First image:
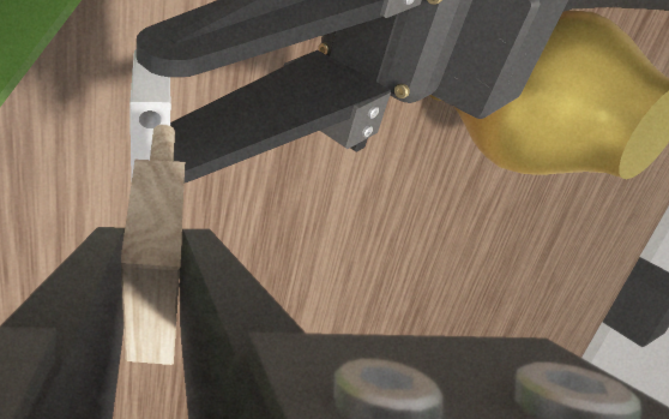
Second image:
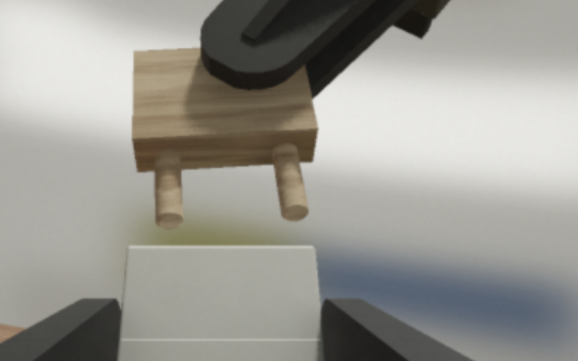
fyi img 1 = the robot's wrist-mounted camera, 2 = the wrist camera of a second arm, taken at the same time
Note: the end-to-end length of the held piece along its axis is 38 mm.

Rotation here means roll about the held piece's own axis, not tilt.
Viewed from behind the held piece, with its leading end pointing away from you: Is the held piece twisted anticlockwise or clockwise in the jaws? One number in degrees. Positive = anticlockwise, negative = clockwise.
0
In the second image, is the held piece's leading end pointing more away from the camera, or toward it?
Toward
